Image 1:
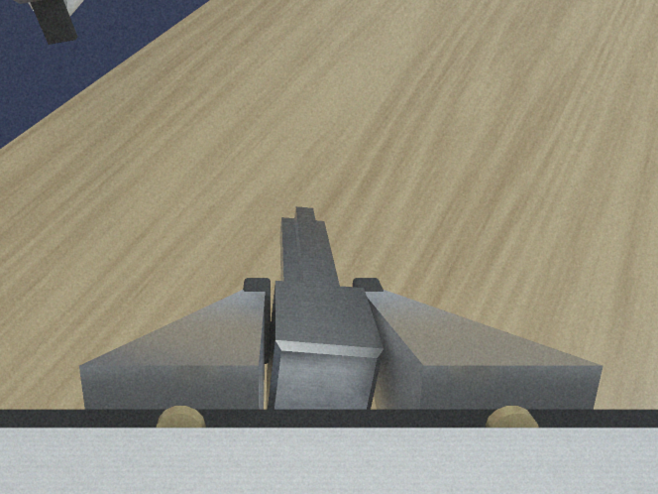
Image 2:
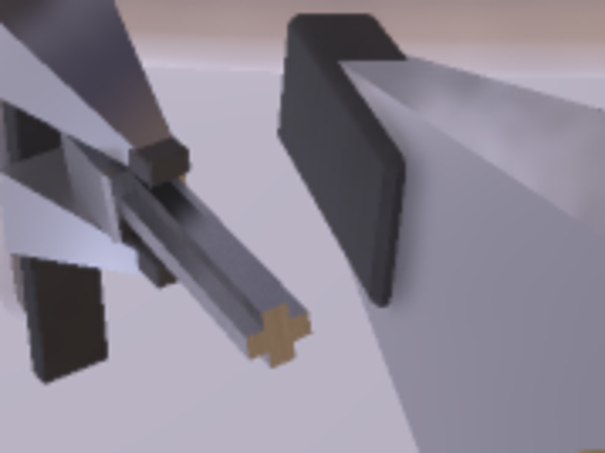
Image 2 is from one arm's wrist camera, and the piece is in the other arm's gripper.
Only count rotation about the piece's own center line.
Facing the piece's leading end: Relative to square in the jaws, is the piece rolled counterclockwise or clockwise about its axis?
Counterclockwise
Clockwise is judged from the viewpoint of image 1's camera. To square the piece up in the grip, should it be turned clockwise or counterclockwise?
Counterclockwise
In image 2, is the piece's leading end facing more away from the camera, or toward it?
Toward
